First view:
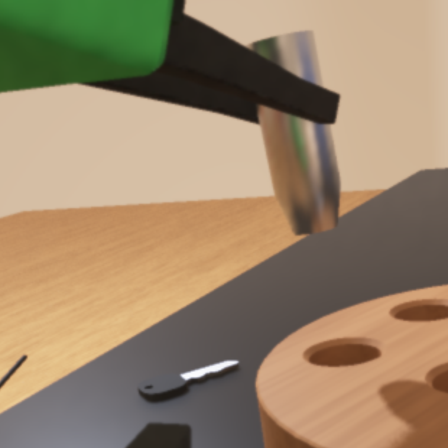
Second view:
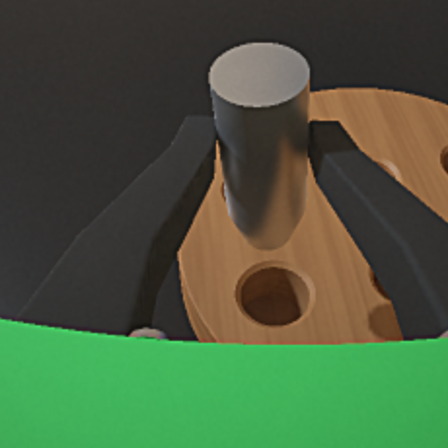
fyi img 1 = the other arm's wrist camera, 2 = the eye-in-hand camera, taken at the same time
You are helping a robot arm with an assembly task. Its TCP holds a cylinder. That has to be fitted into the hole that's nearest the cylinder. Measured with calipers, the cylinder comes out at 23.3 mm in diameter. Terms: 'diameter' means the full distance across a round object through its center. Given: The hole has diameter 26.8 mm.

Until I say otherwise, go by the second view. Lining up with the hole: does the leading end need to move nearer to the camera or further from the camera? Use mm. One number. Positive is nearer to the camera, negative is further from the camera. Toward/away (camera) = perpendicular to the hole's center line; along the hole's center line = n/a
-3.0

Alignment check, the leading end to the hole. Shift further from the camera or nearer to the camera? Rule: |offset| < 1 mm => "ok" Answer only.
further

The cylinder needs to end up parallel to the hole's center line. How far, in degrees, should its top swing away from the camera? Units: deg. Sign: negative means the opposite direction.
3

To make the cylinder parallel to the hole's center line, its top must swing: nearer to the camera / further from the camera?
further

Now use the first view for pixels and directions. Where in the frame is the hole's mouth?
[344, 351]

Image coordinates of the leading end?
[315, 229]

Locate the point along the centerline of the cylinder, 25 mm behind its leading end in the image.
[301, 157]

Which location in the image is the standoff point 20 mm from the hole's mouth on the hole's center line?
[339, 298]

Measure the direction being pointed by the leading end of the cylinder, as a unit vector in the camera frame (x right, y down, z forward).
[0.20, 0.94, 0.27]

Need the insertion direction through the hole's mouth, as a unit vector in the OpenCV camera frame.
[0.12, 0.94, 0.32]

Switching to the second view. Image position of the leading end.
[267, 229]

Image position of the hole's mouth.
[275, 293]

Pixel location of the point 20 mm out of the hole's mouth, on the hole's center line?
[280, 265]

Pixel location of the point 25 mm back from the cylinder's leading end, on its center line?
[265, 179]

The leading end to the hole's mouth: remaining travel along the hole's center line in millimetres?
44.9 mm

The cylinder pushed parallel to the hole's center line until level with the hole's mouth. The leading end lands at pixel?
[259, 298]

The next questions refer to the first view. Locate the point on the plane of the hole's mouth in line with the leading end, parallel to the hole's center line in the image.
[328, 349]
